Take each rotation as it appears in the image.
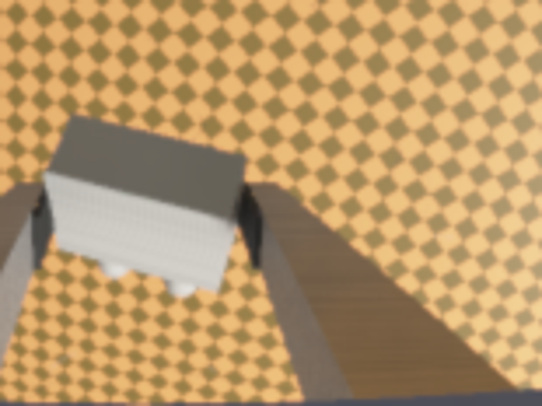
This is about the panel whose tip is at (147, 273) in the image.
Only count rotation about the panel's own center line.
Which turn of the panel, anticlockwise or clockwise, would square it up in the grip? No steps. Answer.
anticlockwise
